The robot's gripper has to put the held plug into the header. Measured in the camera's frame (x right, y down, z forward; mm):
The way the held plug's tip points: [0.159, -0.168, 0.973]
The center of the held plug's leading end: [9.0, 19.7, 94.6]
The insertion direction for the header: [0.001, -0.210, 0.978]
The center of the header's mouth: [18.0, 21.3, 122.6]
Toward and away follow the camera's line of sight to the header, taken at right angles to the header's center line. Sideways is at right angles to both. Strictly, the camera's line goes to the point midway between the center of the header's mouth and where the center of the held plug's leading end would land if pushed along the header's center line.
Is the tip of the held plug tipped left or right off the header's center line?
Right
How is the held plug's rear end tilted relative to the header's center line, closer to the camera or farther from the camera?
Closer
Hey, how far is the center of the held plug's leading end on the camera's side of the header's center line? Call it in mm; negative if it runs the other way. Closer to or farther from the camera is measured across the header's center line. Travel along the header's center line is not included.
10
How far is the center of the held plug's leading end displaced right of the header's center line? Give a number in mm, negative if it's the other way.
-6
